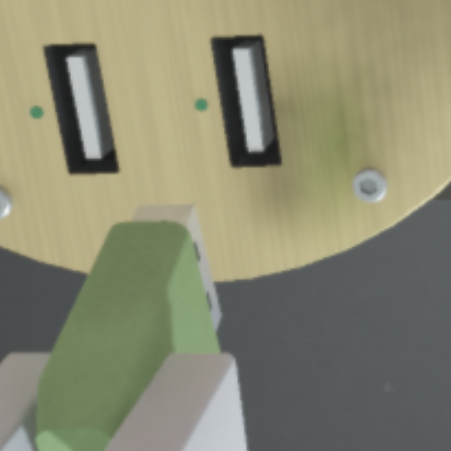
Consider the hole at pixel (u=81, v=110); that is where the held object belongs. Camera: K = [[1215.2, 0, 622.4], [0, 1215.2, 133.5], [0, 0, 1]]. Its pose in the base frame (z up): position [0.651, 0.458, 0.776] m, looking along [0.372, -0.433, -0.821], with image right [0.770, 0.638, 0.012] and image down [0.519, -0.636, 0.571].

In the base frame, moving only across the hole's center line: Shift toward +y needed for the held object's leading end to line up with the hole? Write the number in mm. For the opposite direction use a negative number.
-2.8
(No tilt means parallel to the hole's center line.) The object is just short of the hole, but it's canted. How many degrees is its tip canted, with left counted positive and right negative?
+3.1°
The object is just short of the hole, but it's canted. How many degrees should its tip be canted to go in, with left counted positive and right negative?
-3.1°
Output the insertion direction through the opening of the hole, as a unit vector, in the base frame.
[0.20, -0.21, -0.96]
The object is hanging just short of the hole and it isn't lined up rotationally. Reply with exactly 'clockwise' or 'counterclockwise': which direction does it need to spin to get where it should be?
counterclockwise
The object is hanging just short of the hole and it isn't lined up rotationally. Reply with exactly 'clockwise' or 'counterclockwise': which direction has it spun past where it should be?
clockwise
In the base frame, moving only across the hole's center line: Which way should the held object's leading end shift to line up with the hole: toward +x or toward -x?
-x
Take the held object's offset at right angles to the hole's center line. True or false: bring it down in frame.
False
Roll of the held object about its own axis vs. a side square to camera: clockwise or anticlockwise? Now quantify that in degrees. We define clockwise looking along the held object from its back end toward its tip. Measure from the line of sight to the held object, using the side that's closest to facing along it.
26.0° anticlockwise
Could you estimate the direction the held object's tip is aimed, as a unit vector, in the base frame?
[-0.03, -0.03, -1.00]
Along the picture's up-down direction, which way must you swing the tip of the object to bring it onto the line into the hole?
Downward
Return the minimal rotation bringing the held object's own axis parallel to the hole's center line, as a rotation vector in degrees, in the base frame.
[-11, -13, 1]
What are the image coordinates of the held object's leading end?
(181, 261)
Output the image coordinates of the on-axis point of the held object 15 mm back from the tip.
(152, 338)
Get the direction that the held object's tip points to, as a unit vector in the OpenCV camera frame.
[-0.05, -0.56, 0.82]
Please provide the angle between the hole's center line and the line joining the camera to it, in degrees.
29.2
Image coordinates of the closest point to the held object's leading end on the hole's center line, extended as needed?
(8, 160)
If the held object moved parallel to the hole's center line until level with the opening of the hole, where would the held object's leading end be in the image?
(232, 201)
